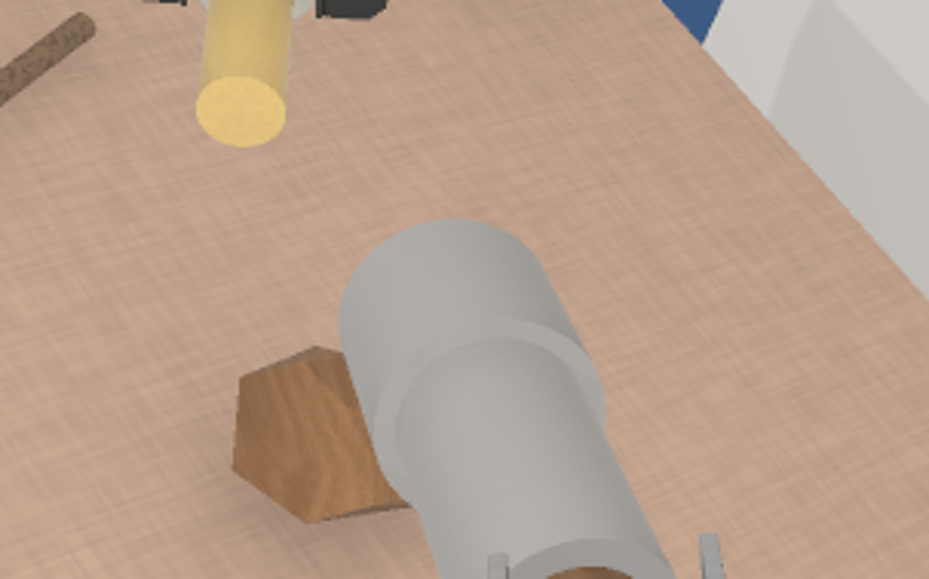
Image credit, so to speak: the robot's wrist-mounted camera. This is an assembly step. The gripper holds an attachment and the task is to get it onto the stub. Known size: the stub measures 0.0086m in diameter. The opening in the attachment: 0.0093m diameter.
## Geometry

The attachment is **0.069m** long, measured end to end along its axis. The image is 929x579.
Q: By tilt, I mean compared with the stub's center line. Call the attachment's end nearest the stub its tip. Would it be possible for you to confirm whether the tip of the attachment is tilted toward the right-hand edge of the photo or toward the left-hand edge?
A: It is tilted toward the left-hand edge.
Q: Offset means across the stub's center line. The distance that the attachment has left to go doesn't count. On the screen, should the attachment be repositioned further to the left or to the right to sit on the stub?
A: It should be repositioned further to the left.
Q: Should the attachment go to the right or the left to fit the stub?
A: It should go to the left.
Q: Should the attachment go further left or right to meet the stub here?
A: left
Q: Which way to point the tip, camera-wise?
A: Toward the camera.
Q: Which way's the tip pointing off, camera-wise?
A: Away from the camera.
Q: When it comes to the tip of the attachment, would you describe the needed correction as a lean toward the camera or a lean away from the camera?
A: Toward
